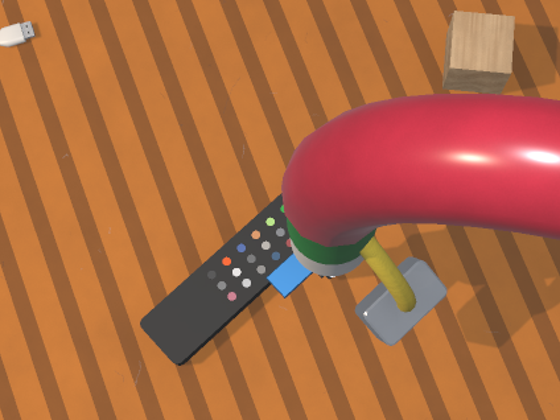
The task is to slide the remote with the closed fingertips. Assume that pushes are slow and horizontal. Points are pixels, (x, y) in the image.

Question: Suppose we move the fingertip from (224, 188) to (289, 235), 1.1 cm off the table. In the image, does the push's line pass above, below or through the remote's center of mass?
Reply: Above it

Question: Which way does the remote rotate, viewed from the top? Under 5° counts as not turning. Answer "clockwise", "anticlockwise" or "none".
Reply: clockwise
